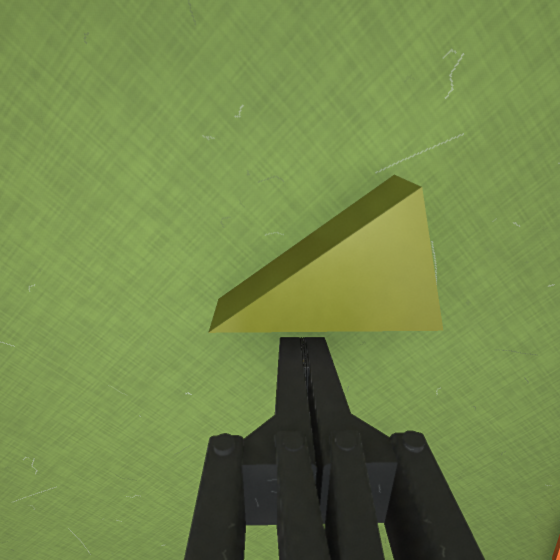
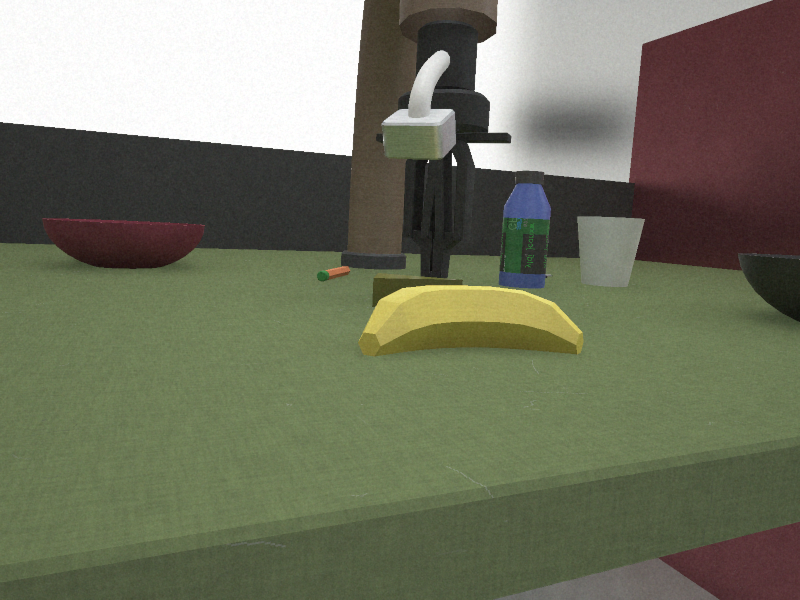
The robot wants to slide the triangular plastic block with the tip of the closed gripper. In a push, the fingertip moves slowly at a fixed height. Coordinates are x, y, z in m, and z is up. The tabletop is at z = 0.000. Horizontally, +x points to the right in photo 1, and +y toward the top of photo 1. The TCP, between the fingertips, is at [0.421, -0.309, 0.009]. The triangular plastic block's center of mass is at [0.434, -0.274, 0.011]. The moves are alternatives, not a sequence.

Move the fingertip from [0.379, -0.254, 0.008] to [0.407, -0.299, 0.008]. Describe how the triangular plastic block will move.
It slides, and turns counterclockwise by about 35° (seen from above).

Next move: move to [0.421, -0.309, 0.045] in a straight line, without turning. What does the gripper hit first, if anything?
Nothing

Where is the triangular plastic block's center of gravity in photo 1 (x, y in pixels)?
[347, 273]
